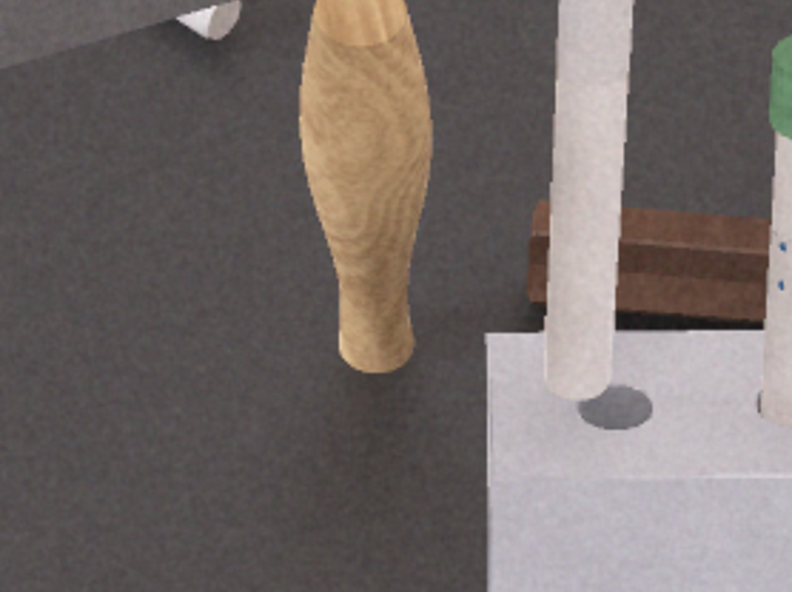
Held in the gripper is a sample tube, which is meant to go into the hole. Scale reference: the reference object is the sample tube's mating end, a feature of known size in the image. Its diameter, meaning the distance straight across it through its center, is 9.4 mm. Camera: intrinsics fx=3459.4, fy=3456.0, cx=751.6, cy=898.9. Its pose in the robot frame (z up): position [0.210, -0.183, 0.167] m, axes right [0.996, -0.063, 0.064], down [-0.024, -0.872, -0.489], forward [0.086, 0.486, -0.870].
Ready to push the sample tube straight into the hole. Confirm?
No. Move the sample tube 5 mm right and 3 mm away from the camera. Then guide it straight in.
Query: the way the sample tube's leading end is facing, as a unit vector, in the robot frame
[-0.03, -0.27, -0.96]
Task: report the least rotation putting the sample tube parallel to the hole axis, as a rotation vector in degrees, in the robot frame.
[0, -2, 1]
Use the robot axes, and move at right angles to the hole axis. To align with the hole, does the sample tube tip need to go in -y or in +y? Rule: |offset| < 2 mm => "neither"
+y
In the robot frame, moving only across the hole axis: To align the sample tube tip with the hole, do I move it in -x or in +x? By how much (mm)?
+x, 6 mm
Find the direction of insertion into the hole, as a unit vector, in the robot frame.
[0.00, -0.27, -0.96]
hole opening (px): (615, 405)
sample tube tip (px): (576, 381)
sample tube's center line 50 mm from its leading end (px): (592, 70)
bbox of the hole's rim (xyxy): [577, 383, 652, 428]
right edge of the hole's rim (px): (652, 406)
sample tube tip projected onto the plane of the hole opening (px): (576, 419)
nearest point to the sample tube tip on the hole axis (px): (616, 368)
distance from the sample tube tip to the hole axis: 6 mm
